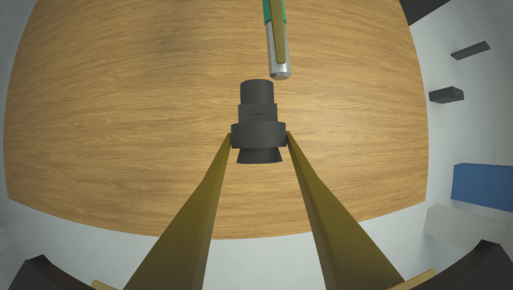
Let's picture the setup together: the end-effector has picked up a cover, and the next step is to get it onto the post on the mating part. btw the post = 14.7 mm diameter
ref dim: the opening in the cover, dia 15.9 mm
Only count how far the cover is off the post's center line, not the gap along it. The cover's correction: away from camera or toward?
Toward the camera.

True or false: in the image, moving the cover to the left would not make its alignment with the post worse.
False

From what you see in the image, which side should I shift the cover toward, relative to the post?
The right

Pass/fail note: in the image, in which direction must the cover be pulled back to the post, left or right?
Right
